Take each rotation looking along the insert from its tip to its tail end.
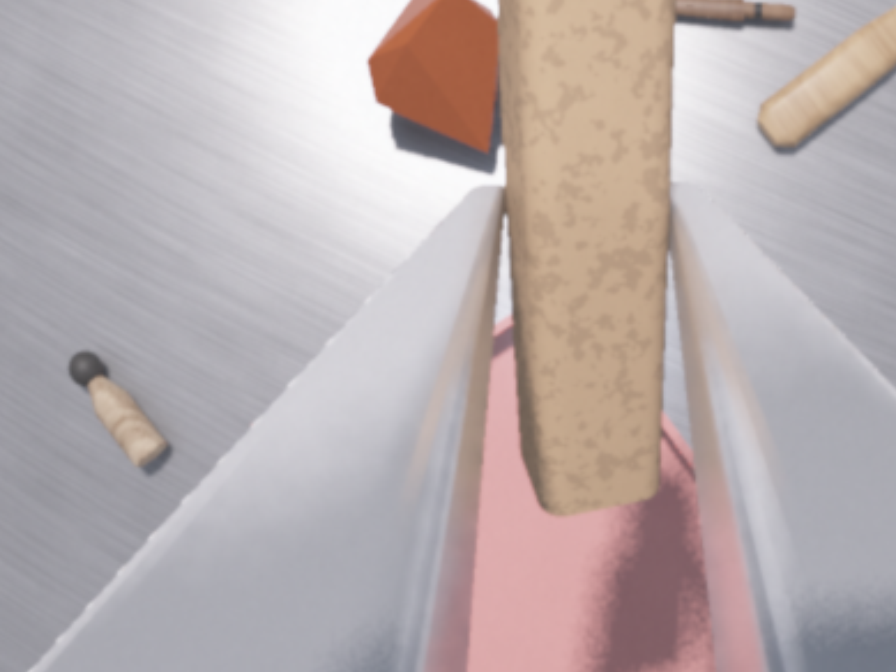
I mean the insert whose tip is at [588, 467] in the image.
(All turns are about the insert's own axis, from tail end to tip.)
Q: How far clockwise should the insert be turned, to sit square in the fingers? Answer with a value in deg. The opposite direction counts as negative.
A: -16

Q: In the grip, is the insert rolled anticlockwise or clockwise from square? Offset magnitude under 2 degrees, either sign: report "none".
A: Clockwise
